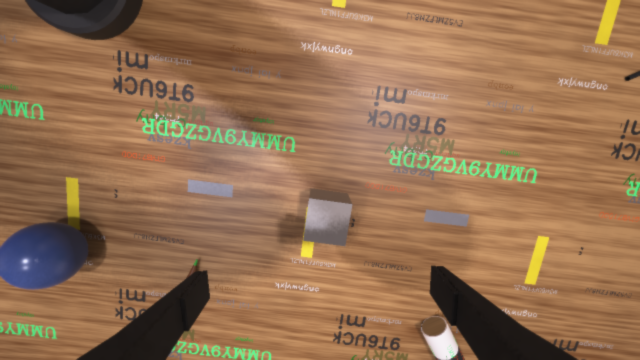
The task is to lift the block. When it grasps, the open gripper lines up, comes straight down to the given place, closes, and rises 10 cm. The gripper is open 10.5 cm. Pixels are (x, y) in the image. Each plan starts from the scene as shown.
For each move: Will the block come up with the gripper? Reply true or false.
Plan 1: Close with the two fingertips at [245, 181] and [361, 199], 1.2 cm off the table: false
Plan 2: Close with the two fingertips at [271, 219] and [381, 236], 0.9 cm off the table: true
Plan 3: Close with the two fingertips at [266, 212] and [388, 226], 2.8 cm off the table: true
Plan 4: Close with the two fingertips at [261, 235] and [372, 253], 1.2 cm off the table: false
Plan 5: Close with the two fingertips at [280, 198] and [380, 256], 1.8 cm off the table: true
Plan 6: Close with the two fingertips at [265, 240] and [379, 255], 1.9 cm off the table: false
